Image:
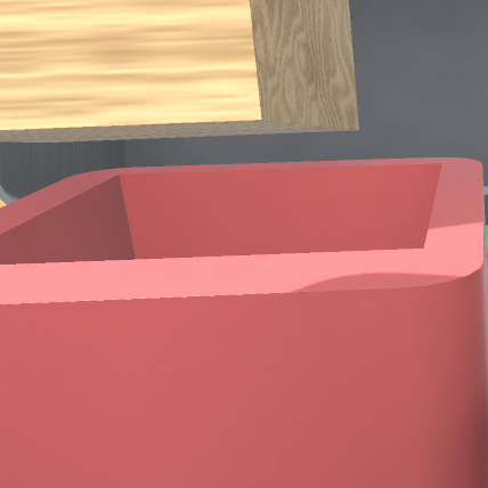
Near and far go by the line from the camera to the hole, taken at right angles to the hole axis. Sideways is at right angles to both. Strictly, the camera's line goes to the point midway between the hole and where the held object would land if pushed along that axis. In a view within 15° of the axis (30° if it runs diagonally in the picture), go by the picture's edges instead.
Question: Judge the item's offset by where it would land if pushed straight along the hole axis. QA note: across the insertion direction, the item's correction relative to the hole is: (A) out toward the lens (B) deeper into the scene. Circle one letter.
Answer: A
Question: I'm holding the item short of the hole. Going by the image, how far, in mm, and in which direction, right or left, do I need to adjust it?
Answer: 12.6 mm, right
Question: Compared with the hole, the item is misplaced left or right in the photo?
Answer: Left
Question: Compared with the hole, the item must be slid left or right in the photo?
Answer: Right
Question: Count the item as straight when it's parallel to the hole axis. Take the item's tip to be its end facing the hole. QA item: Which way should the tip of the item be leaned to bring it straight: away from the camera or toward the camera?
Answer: The tip should be leaned 9.1° away from the camera.
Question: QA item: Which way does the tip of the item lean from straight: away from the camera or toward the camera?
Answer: The tip leans 9.1° toward the camera.
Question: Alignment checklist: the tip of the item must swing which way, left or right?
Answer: right
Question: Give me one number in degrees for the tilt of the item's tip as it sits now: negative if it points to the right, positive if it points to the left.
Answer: +2.6°
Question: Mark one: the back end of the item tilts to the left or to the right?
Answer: right
